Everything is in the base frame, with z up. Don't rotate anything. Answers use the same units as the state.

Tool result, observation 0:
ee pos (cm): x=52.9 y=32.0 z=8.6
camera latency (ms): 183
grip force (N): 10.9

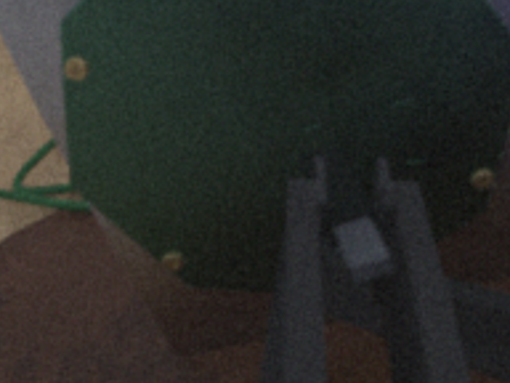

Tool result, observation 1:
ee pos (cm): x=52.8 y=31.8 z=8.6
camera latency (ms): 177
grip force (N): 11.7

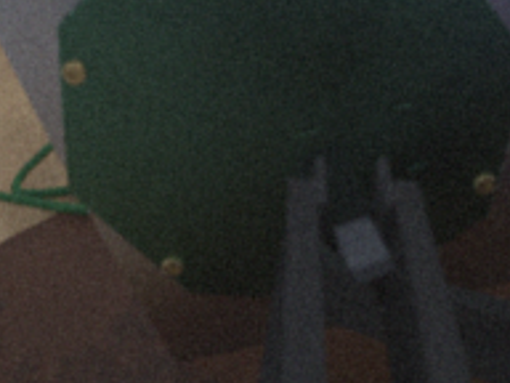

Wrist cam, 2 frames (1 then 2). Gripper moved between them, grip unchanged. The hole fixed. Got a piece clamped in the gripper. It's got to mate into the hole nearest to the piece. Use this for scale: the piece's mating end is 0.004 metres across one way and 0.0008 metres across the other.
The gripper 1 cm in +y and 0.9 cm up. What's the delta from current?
x=0.0 y=1.0 z=0.9

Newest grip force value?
11.7 N

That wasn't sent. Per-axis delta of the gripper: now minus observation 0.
x=-0.1 y=-0.2 z=0.0
